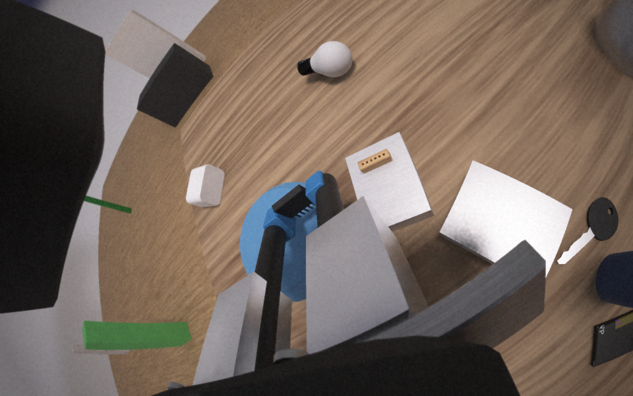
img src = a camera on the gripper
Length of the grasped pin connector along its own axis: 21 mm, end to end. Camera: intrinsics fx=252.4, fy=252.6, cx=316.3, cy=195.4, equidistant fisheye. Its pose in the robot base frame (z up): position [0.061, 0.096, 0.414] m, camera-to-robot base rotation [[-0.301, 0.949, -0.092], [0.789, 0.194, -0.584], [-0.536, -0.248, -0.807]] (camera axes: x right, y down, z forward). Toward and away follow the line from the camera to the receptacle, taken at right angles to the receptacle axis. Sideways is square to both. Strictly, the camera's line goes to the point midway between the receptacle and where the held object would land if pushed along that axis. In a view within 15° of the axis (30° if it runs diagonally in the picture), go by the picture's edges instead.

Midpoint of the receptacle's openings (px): (373, 159)
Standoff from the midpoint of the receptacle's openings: 17.3 mm

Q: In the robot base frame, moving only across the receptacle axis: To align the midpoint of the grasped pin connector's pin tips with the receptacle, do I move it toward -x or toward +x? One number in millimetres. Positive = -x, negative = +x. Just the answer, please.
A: +35.8

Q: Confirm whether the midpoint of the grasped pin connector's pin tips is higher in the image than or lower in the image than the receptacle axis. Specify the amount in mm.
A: Lower, 39.3 mm

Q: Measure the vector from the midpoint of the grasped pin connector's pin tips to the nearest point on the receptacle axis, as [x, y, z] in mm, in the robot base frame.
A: [-35.8, 16.9, 0.0]

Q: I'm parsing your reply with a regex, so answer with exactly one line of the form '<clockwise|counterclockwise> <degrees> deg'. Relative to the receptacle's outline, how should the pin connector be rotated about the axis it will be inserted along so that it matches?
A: clockwise 15 deg

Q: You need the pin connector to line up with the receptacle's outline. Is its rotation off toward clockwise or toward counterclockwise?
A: It's off toward counterclockwise.

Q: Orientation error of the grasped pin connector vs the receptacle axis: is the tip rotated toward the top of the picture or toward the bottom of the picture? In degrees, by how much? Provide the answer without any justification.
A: Down, 3 degrees

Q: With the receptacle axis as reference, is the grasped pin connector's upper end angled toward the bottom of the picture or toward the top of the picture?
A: Up
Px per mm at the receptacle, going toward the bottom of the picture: 1.8
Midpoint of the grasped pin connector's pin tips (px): (310, 209)

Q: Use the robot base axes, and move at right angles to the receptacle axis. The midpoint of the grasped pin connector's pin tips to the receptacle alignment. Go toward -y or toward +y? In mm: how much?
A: +y, 16.9 mm

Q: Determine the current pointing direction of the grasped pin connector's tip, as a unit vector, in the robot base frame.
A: [0.04, -0.05, -1.00]

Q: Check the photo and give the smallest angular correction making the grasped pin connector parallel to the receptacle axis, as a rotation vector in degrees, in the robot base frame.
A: [3, 2, 0]

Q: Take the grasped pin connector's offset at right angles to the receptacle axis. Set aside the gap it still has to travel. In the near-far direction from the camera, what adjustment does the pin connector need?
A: Move it nearer the camera.

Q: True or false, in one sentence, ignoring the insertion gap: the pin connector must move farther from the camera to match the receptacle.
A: False, it must not move farther from the camera.
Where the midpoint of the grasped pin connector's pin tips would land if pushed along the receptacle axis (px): (327, 215)
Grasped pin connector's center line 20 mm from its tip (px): (286, 198)
